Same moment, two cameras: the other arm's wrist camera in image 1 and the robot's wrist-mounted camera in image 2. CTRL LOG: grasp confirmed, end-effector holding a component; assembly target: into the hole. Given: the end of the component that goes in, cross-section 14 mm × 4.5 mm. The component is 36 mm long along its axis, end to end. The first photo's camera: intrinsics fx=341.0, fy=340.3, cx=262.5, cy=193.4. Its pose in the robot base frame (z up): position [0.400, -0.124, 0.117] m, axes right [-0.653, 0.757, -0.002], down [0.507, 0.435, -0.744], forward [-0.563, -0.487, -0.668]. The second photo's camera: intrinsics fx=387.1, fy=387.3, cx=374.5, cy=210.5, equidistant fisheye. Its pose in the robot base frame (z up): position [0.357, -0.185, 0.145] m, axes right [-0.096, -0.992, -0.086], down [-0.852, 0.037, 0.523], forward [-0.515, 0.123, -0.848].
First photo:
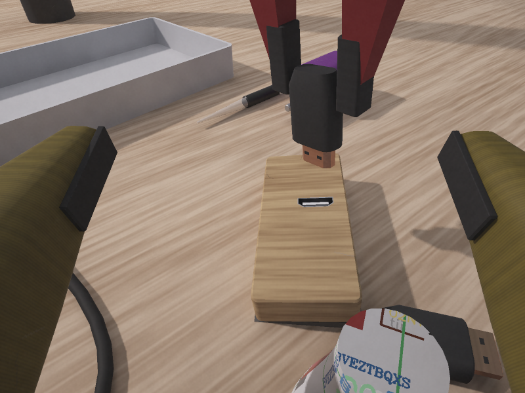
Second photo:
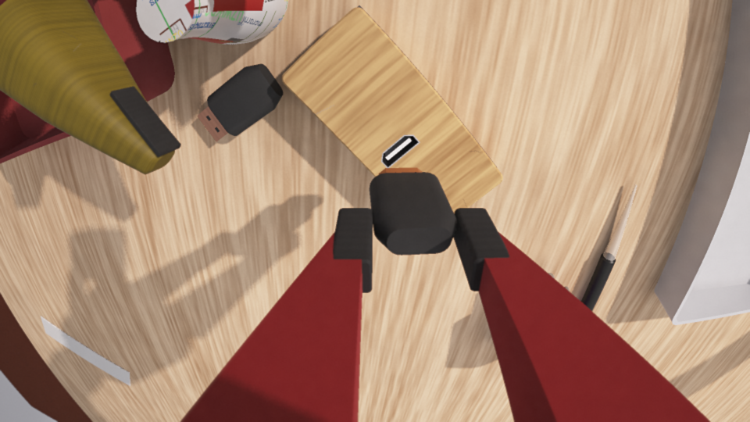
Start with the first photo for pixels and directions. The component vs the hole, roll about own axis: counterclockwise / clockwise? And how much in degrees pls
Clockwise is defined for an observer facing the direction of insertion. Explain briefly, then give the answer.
Across its tip, its midline runs from (303, 157) to (331, 168)
Matched to the hole, that would run from (299, 163) to (335, 161)
So it's rolled about 42° clockwise
So: Clockwise, 42°

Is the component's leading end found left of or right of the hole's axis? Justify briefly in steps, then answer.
Tip at (317, 162), hole at (315, 202)
Gap along the axis ≈ 21.0 mm
Pushed straight in, it lands at (317, 201)
Its miss has a component of 2.2 px right
Scale that way ≈ 2.34 px/mm
Offset = 2.2 / 2.34 = 0.9 mm
So: Right

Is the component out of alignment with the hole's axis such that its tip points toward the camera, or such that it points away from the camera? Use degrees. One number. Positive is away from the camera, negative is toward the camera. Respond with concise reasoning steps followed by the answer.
If it were straight, the component would be seen about 53° from end-on
It's seen about 59° from end-on
Its tail end leans 59 - 53 = 6° away from the camera, so its tip points toward the camera
So: -6

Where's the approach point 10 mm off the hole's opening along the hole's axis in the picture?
(315, 184)

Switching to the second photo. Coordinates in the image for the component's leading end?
(400, 174)

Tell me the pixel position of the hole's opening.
(398, 149)

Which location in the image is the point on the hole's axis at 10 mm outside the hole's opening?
(400, 159)

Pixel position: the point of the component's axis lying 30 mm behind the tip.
(415, 227)

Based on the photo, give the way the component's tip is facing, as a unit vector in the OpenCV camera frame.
[-0.06, -0.51, 0.86]

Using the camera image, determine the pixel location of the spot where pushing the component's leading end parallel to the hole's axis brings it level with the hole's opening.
(397, 152)
